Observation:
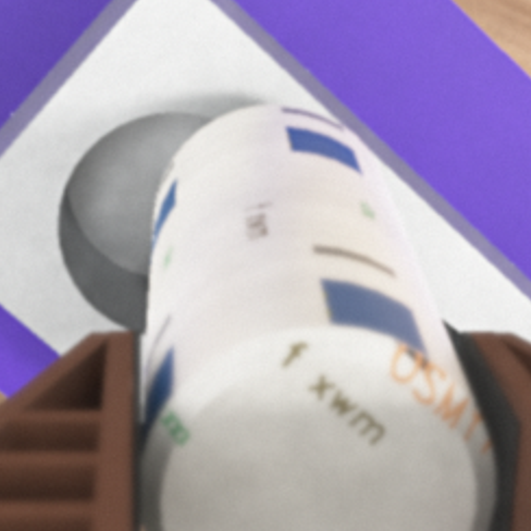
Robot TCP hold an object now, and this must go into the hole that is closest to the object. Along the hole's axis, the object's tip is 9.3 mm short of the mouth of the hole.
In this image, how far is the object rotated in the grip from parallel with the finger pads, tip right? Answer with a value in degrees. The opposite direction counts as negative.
1.3
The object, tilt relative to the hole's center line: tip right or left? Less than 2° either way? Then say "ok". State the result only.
ok
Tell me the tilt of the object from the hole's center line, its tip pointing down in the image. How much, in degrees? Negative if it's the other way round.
-2.5
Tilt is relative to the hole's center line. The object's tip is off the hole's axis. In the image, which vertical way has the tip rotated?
Up
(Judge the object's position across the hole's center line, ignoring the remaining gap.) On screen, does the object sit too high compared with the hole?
Yes
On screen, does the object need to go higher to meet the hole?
No
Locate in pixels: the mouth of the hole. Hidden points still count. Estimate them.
(173, 228)
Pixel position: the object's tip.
(271, 217)
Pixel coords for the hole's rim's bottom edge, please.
(172, 338)
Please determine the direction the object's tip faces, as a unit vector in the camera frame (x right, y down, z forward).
[0.02, -0.41, 0.91]
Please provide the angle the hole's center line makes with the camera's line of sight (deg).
14.4°
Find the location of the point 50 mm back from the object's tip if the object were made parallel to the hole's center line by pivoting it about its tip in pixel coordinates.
(307, 342)
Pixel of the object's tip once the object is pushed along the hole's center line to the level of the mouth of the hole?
(266, 200)
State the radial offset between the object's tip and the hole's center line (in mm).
12.7 mm
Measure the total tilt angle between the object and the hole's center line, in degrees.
2.8°
